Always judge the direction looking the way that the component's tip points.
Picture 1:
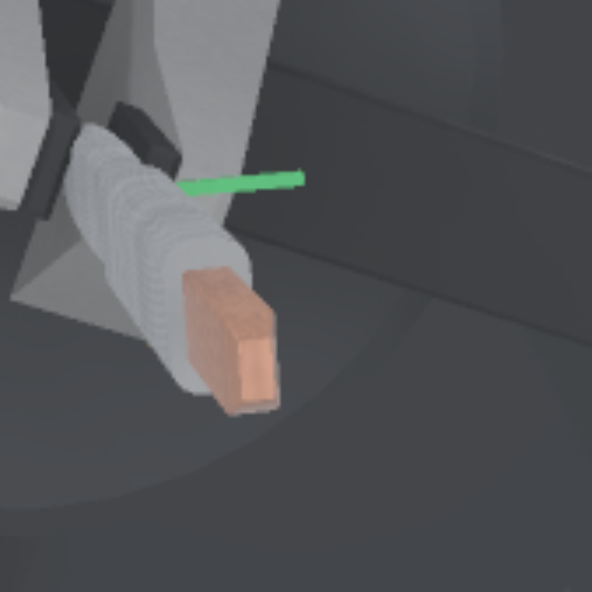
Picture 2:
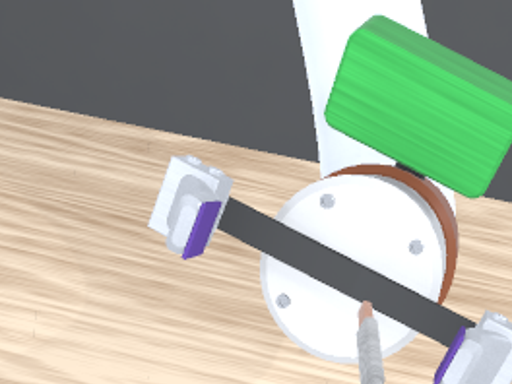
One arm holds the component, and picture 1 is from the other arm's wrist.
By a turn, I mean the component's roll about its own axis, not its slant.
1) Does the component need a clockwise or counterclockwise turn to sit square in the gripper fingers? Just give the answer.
counterclockwise

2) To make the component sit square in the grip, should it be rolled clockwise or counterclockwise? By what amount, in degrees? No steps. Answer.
23 degrees counterclockwise
